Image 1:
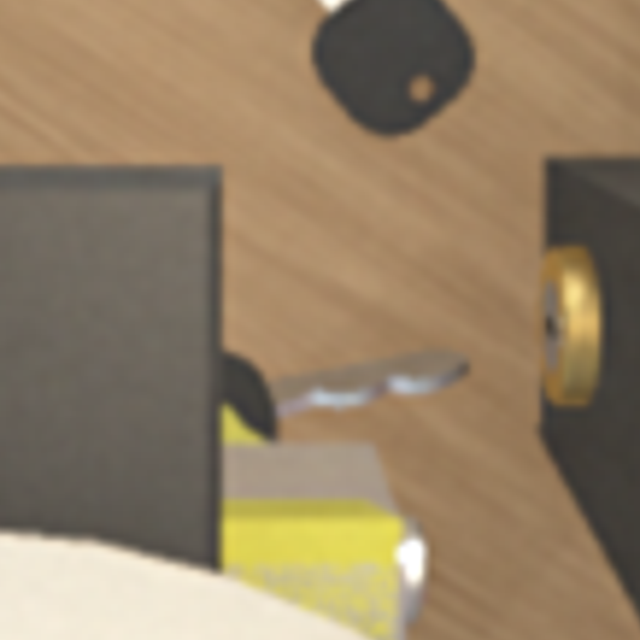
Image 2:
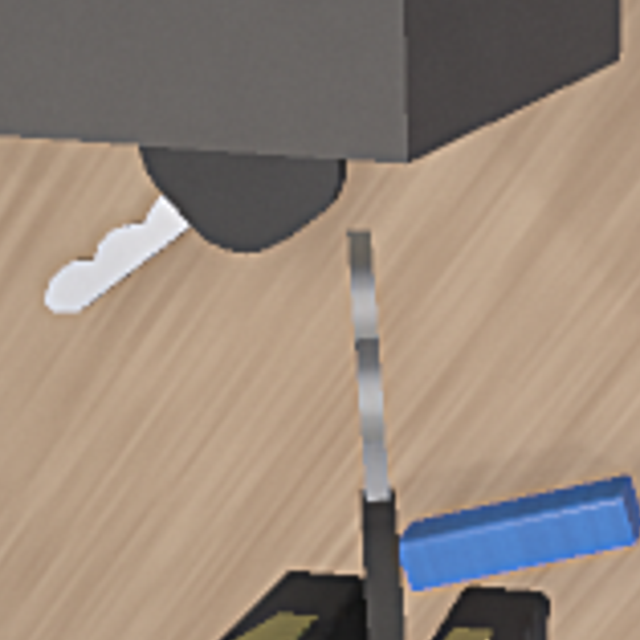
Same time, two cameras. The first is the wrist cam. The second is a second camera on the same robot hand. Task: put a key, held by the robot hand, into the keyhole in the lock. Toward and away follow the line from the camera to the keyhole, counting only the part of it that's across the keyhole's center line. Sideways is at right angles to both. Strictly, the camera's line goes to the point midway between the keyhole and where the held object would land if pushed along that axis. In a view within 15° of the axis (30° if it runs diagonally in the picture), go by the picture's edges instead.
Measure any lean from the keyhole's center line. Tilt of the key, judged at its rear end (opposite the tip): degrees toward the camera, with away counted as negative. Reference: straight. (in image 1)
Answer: 10.8°
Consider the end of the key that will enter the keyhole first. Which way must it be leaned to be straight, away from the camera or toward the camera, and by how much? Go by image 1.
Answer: Toward the camera, 10.8°
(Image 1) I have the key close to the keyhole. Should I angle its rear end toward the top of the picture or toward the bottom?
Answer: Top
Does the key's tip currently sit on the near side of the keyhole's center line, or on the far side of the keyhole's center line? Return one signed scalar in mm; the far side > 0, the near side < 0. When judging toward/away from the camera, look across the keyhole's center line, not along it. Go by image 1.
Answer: 1.3
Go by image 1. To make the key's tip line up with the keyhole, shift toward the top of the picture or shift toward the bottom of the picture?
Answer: Up
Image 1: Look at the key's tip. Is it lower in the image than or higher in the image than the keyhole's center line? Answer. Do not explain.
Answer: Lower
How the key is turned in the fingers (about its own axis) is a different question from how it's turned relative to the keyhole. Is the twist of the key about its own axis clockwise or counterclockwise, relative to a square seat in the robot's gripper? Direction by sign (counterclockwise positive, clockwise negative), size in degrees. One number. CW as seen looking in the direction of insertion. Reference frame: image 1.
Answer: -19.1
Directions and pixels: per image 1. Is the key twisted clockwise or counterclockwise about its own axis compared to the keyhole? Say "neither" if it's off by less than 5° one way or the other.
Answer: Clockwise
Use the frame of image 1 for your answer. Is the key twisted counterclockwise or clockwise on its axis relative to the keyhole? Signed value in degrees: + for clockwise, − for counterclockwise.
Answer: 20.2
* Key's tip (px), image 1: [466, 363]
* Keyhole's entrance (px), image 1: [550, 326]
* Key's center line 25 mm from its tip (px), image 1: [277, 399]
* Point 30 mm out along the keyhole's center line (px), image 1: [318, 332]
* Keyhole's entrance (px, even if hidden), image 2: [303, 112]
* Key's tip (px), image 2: [358, 230]
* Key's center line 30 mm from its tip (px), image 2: [380, 536]
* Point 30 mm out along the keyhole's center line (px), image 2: [319, 412]
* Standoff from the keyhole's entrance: 11.0 mm
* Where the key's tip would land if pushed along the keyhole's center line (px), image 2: [354, 115]
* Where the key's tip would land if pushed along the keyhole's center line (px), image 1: [549, 361]
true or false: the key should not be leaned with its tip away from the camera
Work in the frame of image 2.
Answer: true
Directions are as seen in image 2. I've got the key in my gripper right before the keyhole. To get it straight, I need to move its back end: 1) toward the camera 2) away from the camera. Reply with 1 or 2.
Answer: 2
